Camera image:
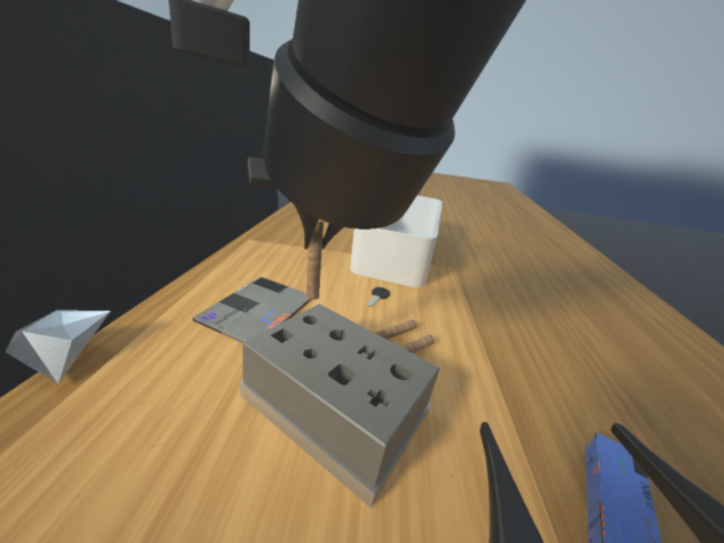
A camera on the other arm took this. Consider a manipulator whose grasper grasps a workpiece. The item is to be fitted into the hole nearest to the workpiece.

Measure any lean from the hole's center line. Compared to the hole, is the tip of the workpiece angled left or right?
Right.
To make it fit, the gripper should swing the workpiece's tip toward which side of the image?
Left
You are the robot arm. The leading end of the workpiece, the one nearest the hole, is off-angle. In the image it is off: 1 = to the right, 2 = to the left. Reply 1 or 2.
1
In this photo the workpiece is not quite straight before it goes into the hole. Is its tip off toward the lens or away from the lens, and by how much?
Toward the lens, 10°
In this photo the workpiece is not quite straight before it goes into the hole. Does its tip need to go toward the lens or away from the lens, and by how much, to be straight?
Away from the lens, 10°
